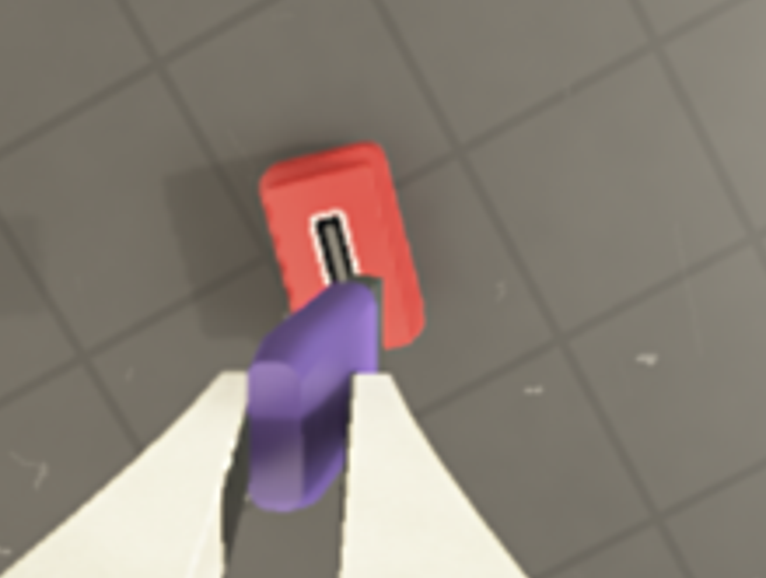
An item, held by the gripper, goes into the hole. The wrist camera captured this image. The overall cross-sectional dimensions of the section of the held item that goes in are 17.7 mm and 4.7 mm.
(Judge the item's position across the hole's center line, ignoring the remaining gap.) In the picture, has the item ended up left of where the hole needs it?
No

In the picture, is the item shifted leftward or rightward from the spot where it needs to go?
It's shifted rightward.

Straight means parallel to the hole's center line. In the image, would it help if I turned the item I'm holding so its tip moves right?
No

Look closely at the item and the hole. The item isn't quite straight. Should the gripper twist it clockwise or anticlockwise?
anticlockwise

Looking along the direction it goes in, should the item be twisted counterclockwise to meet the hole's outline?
Yes.

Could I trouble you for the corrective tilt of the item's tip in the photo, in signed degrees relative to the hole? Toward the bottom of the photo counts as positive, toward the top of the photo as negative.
+3°

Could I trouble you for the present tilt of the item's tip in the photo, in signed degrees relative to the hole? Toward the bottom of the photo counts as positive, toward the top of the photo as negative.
-3°

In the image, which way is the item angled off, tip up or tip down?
Tip up

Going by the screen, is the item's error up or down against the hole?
The error is down on the screen.

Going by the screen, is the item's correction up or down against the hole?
The correction is up on the screen.

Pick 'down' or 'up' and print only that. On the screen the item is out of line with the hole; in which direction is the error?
down
